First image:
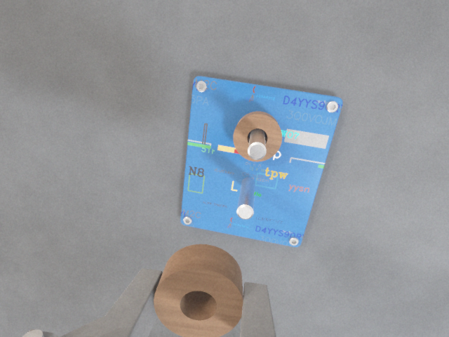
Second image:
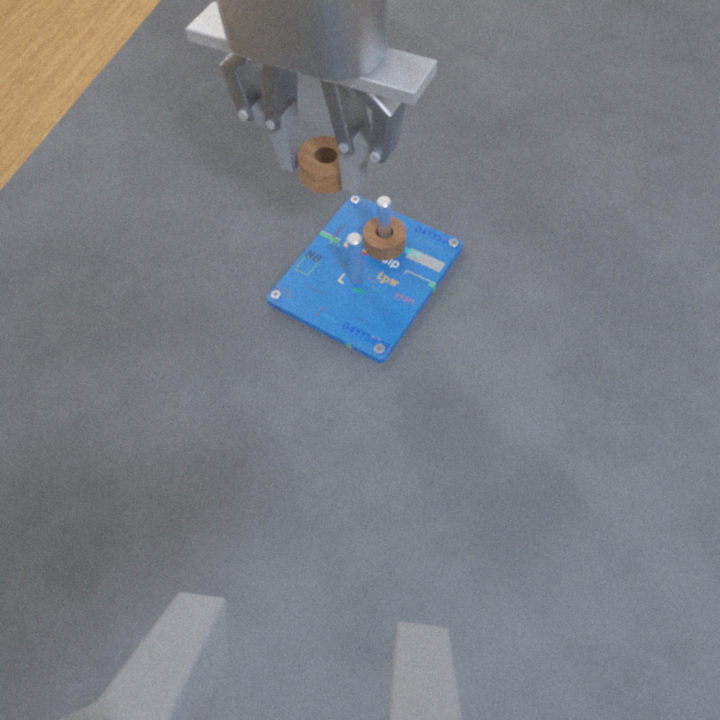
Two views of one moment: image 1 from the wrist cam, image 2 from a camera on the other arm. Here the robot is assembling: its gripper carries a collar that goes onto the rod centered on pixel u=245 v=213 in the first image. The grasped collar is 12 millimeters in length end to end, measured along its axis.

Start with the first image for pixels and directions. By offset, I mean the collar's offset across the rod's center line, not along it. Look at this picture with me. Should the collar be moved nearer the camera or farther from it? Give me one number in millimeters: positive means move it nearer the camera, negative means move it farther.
+3.4 mm
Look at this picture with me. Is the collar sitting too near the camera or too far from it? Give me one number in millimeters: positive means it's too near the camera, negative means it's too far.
-3.4 mm
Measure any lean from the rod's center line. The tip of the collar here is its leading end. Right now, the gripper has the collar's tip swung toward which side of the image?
Left
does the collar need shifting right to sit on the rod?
yes
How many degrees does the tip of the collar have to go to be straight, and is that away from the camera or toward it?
3°, toward the camera
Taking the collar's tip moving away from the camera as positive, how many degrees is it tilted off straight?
3°
